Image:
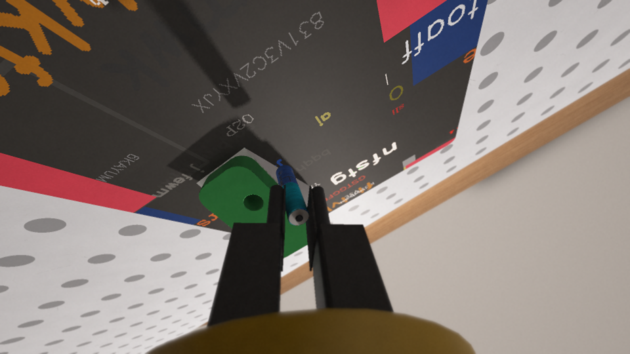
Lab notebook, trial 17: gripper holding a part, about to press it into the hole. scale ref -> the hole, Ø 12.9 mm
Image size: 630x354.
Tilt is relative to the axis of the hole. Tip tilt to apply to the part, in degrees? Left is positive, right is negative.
-9.6°

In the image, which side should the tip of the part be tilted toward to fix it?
Right

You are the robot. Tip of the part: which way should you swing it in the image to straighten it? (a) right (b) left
a

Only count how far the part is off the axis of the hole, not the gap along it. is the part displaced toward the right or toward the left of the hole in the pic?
toward the right

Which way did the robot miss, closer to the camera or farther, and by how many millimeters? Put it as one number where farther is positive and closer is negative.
-26.4 mm

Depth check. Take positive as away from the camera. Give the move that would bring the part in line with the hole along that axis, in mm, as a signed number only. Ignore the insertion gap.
+26.4
